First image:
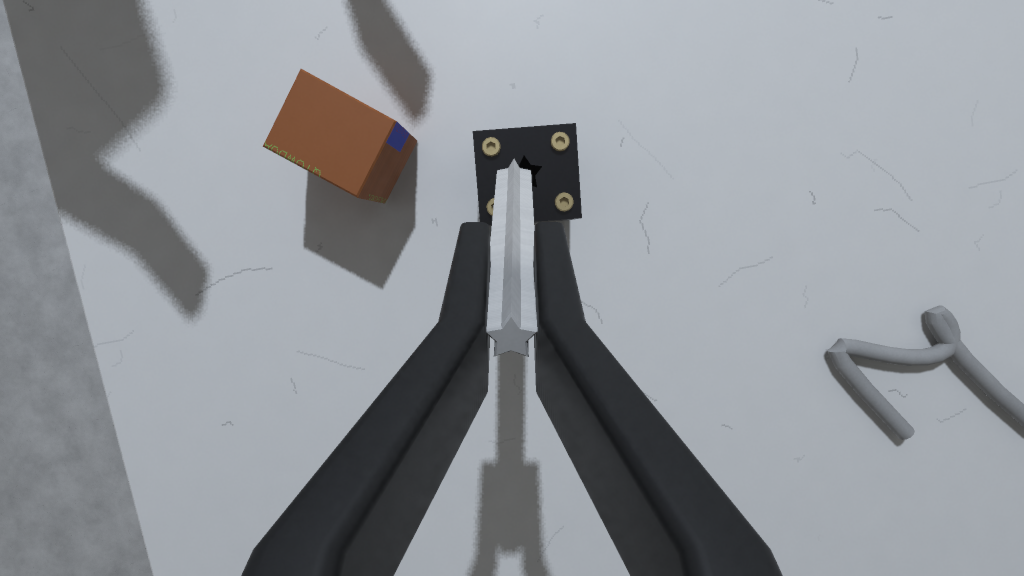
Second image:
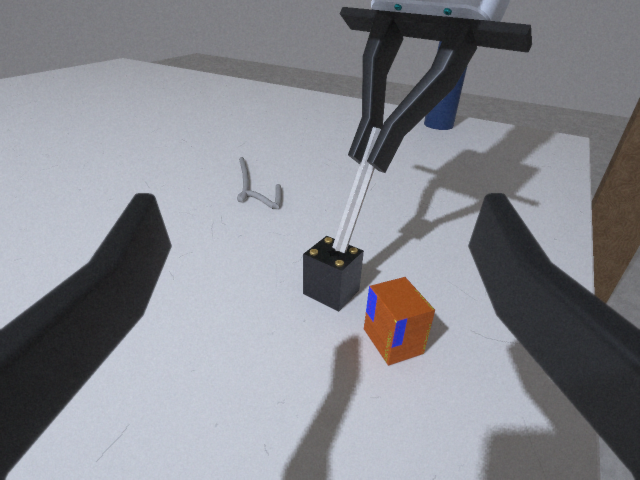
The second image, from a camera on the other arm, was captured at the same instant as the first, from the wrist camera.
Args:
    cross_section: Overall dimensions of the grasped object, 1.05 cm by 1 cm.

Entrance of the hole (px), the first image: (525,173)
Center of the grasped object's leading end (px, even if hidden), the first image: (514,175)
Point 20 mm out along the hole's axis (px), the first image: (527,166)
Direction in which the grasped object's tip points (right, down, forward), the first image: [0.01, -0.51, 0.86]
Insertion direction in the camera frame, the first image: [0.00, -0.10, 0.99]
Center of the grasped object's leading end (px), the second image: (339,250)
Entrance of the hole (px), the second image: (334,252)
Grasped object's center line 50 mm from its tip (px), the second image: (362,182)
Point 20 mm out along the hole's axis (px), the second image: (335,229)
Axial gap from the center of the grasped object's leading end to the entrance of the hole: 3.4 mm
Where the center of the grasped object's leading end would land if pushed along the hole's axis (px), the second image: (339,254)
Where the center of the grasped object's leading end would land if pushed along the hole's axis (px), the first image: (514,176)

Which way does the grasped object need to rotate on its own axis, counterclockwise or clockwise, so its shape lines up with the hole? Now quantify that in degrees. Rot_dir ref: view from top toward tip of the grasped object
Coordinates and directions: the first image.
Counterclockwise, 4.4°

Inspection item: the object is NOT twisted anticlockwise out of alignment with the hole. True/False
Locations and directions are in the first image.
True

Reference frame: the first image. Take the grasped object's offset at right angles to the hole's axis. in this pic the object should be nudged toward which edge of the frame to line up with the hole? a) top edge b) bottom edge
a

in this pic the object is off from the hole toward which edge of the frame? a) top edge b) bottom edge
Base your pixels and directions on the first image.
b

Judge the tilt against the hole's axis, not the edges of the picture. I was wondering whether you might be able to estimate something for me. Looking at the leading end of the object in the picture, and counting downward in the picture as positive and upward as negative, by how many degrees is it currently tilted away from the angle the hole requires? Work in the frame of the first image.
-24.8°

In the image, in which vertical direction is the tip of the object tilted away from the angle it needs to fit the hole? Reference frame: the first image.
Up

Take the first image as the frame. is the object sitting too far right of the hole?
no

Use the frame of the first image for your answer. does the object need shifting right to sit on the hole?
yes

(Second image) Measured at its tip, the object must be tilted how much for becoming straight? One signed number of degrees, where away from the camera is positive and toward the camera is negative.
+20.4°

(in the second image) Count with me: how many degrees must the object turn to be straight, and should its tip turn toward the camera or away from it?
20.4 degrees, away from the camera.
